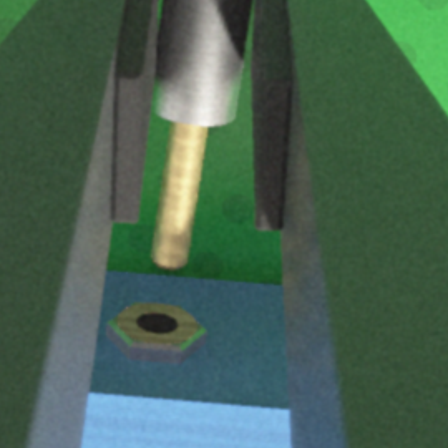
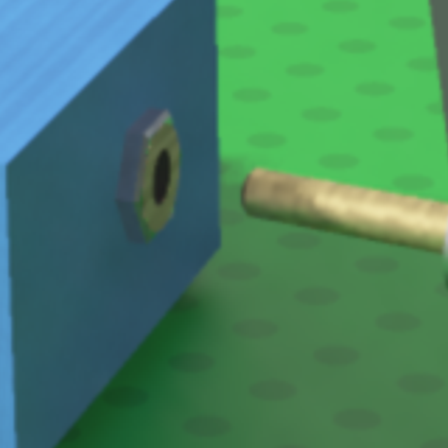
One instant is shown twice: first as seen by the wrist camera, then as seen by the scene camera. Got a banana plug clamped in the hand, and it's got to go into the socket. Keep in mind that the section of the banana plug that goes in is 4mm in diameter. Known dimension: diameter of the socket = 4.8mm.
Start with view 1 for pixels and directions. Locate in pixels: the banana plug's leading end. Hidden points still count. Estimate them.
(168, 263)
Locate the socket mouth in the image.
(157, 323)
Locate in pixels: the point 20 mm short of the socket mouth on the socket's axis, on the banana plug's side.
(172, 158)
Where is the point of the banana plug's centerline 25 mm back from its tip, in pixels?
(200, 47)
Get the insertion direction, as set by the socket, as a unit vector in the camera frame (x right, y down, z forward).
[-0.08, 0.95, 0.31]
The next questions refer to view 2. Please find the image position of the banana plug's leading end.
(246, 191)
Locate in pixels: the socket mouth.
(161, 177)
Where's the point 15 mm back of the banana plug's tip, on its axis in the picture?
(426, 225)
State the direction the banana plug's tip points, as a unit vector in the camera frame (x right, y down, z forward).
[-0.88, -0.16, 0.45]
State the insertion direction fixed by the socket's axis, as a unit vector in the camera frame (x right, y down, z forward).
[-0.90, -0.09, 0.42]
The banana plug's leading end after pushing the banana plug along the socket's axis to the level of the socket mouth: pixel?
(158, 180)
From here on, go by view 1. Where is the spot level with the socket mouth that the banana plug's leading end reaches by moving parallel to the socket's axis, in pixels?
(162, 323)
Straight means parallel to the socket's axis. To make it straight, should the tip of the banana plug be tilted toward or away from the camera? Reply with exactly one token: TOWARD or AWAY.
AWAY
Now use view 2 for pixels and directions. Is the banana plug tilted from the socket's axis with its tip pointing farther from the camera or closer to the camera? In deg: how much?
farther, 1.5°
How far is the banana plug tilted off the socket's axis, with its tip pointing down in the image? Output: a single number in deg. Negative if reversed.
-3.8
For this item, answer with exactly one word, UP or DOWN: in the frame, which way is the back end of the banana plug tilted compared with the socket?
DOWN
